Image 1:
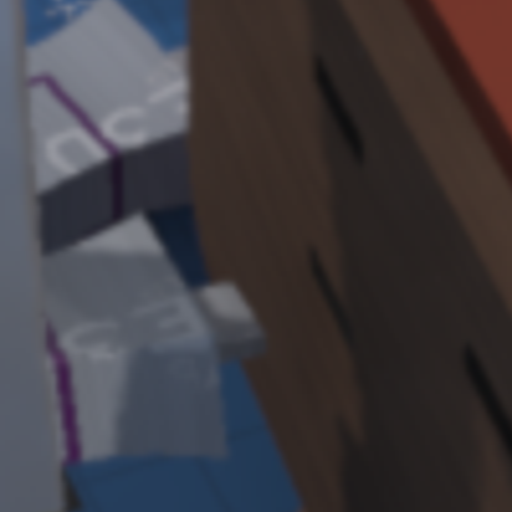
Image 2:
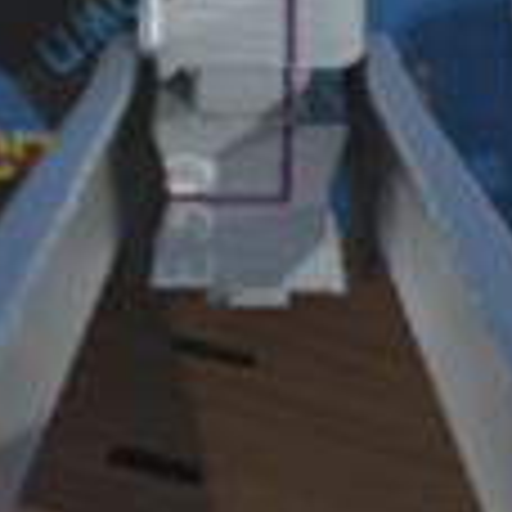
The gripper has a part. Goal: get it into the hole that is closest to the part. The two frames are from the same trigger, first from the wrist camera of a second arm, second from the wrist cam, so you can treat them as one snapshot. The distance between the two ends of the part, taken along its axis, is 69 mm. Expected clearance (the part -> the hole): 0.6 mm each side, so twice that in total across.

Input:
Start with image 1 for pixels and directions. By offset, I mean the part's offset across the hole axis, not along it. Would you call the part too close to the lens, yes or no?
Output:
No

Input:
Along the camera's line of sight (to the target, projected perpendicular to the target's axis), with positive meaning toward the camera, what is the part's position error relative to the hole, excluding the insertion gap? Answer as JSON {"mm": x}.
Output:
{"mm": -6}

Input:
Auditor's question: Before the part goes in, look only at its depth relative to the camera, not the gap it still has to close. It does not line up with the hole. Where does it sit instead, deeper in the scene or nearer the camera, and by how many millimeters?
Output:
Deeper in the scene, 6 mm
